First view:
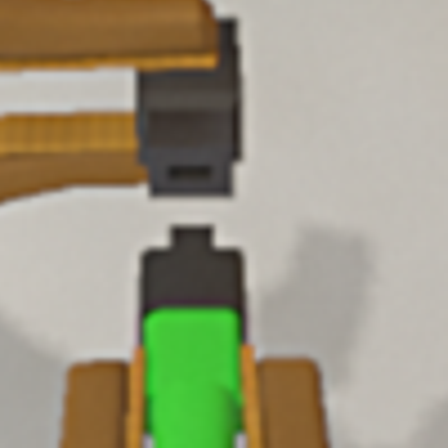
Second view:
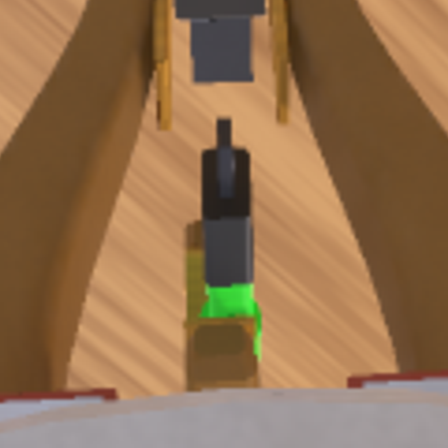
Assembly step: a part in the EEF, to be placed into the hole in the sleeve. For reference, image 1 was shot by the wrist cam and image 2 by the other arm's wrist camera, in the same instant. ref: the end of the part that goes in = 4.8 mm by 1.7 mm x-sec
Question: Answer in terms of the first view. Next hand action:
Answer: It's lined up and straight, so slide it straight in.
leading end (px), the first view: (191, 230)
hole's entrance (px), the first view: (190, 173)
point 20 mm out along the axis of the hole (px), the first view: (192, 273)
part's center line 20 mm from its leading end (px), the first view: (193, 344)
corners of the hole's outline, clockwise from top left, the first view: (167, 165), (213, 164), (213, 180), (168, 181)
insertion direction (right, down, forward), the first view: [-0.02, -0.41, 0.91]
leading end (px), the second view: (224, 132)
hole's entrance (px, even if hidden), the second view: (221, 51)
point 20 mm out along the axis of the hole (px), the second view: (226, 184)
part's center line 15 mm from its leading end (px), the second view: (227, 227)
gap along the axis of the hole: 12 mm
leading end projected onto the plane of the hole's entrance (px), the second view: (221, 51)
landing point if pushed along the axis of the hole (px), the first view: (190, 173)
